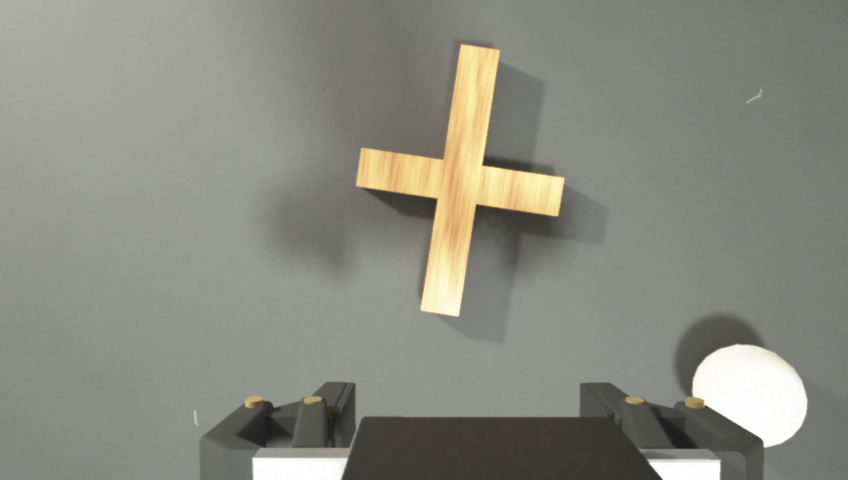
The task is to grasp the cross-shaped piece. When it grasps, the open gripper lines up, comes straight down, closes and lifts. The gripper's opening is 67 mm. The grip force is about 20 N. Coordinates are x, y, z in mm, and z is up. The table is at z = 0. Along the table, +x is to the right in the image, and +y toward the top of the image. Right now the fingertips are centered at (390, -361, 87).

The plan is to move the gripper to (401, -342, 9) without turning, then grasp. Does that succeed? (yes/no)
yes

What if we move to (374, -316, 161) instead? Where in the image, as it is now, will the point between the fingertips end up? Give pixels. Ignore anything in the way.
(400, 296)

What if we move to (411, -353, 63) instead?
(524, 362)

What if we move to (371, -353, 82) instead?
(404, 376)

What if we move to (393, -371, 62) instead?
(471, 412)
